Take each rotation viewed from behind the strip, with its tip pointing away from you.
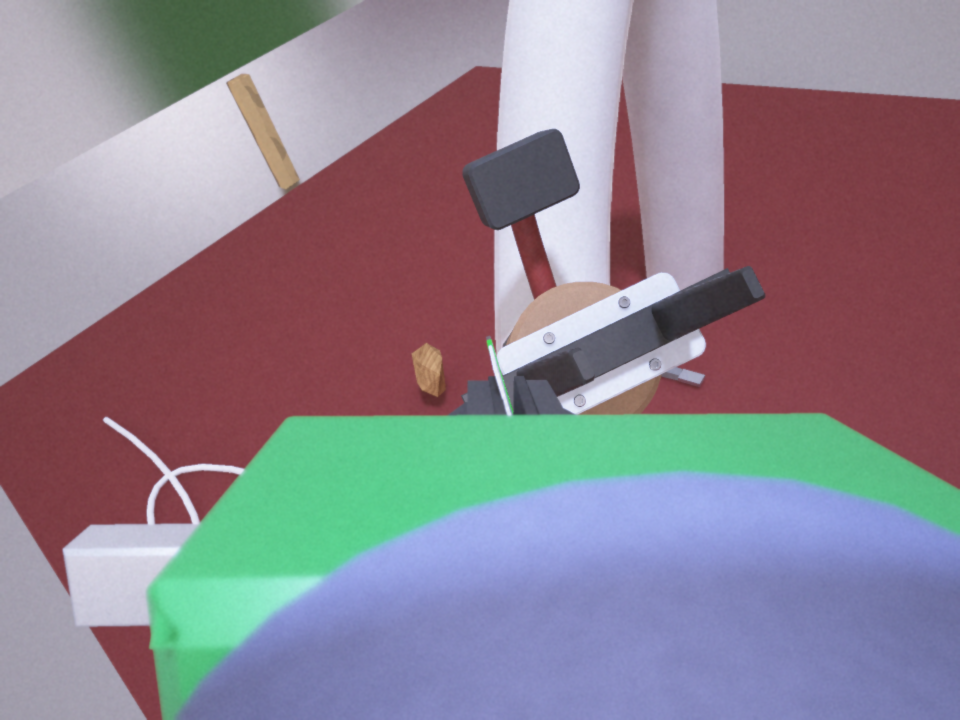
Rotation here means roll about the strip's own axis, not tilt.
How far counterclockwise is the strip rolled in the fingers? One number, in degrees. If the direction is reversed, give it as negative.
17
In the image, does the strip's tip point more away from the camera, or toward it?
away
